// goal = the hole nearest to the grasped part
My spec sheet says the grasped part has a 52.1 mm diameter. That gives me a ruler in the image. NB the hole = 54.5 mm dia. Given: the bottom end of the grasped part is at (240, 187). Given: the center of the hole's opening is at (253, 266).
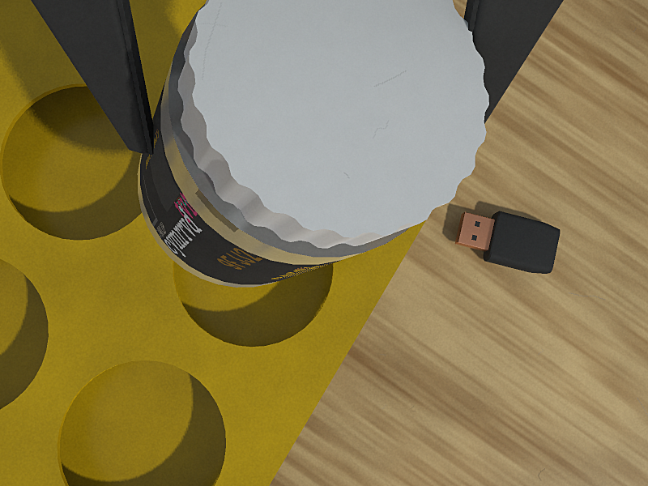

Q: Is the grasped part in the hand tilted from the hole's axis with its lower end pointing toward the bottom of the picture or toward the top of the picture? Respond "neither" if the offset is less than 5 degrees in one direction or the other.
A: neither
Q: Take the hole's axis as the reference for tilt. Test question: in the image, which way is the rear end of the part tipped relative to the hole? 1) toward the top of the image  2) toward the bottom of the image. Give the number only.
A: 1
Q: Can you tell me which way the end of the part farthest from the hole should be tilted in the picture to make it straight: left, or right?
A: Left
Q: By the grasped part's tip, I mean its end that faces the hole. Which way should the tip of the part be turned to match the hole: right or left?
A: Right
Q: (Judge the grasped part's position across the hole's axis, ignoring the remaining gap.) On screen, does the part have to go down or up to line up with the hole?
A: Down
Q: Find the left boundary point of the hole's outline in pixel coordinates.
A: (172, 265)
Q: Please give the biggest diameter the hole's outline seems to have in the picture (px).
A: 161 px
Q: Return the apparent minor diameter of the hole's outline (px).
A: 158 px
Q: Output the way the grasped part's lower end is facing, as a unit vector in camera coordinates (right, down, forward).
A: [-0.33, 0.14, 0.94]
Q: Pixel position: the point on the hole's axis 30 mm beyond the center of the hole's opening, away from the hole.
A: (250, 257)
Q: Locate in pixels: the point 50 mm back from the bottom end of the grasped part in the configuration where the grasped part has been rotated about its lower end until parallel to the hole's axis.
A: (226, 136)
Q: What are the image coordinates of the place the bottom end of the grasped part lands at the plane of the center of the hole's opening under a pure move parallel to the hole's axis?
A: (249, 221)
